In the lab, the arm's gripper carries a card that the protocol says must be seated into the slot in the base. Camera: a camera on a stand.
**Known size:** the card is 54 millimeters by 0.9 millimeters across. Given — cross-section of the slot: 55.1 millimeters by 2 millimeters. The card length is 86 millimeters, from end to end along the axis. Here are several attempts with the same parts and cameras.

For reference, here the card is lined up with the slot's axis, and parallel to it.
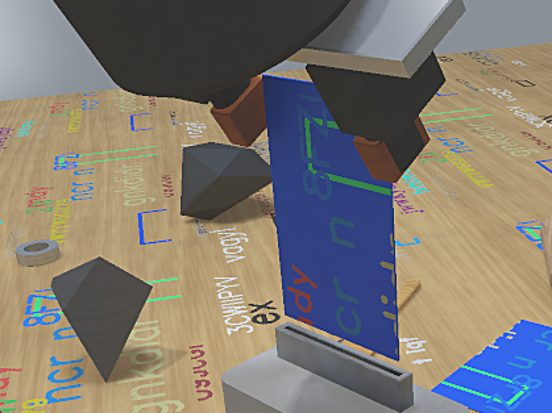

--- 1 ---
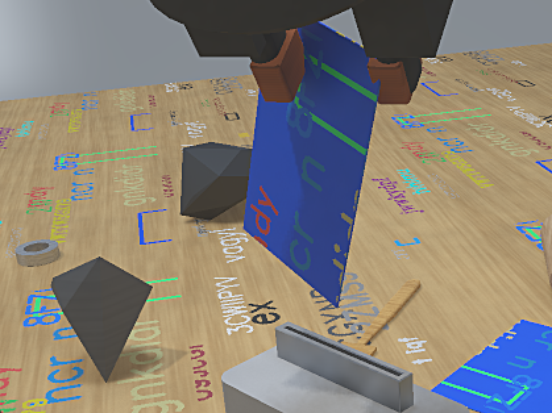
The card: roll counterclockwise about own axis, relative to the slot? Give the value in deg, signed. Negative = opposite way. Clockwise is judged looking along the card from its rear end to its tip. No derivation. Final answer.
-5
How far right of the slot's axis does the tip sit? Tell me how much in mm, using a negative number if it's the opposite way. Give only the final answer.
-15.3
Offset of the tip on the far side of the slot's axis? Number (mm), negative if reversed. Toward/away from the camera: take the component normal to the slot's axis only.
16.5
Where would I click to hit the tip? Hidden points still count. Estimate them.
(288, 266)
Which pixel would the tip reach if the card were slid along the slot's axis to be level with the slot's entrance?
(294, 330)

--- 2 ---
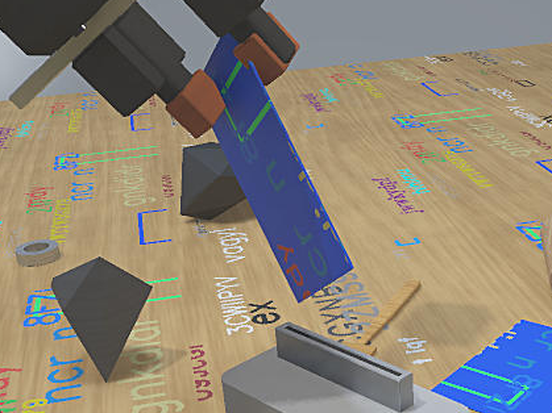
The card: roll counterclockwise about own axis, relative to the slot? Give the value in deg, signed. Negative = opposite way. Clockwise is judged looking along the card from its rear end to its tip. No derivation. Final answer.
-15
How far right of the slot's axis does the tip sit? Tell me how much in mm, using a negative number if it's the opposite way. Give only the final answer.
-3.7
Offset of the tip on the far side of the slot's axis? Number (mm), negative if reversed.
0.9
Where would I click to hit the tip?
(324, 287)
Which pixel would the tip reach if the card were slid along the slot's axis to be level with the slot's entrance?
(328, 348)

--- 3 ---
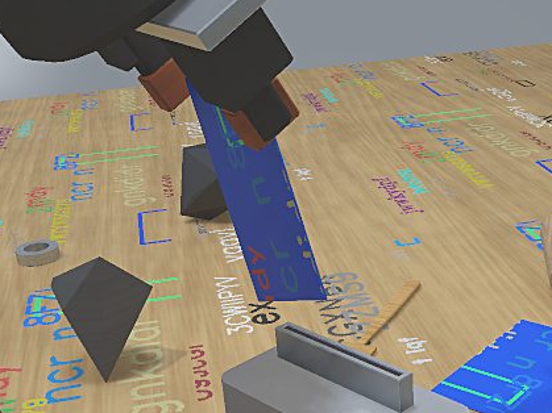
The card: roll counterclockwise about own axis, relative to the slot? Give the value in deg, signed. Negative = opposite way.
-12
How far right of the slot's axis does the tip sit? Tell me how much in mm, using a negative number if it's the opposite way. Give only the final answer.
-15.5
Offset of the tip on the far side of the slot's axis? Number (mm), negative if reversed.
14.8
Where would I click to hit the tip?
(290, 300)
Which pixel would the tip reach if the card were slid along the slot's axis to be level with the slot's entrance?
(293, 332)

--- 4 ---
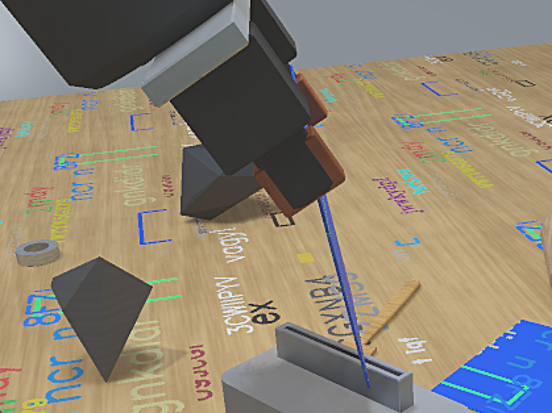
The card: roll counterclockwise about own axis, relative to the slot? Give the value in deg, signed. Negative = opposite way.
-40
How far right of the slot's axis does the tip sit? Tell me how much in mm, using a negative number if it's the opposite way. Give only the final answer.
6.5
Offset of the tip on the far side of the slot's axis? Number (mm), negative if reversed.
-5.8
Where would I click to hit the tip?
(358, 335)
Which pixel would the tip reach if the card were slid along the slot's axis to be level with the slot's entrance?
(359, 355)

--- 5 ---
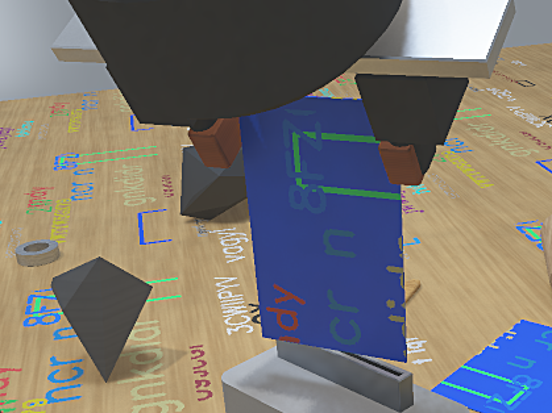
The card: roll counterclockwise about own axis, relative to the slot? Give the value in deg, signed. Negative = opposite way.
19
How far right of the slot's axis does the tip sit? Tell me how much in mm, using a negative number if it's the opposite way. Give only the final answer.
-2.5
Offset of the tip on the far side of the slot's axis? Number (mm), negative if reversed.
-2.8
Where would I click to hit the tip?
(332, 349)
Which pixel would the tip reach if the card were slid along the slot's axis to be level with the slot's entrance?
(332, 353)

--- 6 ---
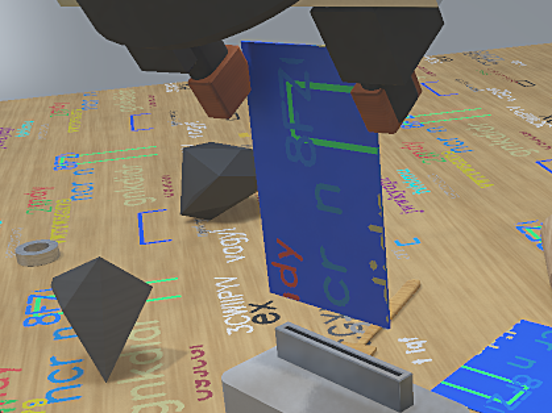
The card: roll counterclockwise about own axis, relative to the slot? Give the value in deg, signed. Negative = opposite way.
2
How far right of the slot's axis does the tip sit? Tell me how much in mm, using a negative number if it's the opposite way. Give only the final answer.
-3.4
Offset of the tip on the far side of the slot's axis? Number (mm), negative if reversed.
-3.4
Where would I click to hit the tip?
(326, 309)
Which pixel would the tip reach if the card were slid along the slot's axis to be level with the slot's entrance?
(330, 354)

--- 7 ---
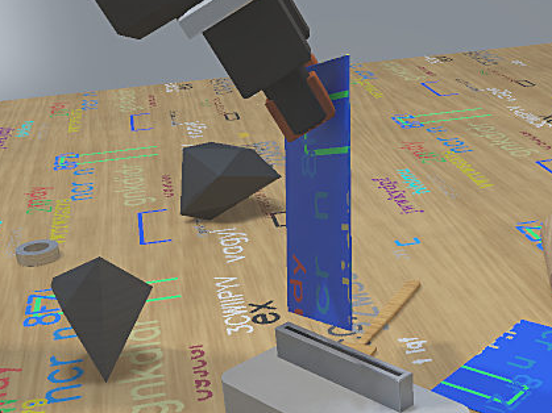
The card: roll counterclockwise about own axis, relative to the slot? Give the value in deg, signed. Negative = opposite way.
-20
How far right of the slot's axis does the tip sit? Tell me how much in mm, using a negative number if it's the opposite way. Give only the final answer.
-6.9
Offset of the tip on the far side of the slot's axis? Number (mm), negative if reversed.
6.1
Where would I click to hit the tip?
(317, 320)
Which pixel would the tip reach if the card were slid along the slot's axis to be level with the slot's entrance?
(319, 341)
